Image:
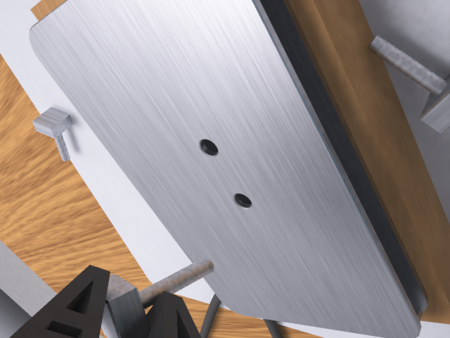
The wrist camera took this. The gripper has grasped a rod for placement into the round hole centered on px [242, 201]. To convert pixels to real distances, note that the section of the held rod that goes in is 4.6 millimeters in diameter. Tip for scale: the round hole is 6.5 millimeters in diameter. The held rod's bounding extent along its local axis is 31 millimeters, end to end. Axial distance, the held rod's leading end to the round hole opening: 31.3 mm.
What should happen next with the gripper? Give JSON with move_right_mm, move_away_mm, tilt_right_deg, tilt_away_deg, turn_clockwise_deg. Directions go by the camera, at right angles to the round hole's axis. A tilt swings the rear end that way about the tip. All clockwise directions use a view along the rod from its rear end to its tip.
{"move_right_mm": -2.4, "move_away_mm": 10.8, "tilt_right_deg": 25, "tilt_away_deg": 1, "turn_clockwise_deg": 0}

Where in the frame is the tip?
(209, 264)

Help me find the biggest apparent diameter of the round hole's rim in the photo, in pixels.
19 px

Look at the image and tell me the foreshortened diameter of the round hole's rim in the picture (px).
11 px

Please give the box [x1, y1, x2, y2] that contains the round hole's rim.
[234, 194, 251, 208]

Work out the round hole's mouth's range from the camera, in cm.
15.1 cm

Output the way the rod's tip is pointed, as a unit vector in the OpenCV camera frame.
[0.79, -0.32, 0.53]

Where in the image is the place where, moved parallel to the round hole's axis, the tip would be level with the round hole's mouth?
(259, 189)

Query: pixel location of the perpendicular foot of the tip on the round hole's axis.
(192, 273)
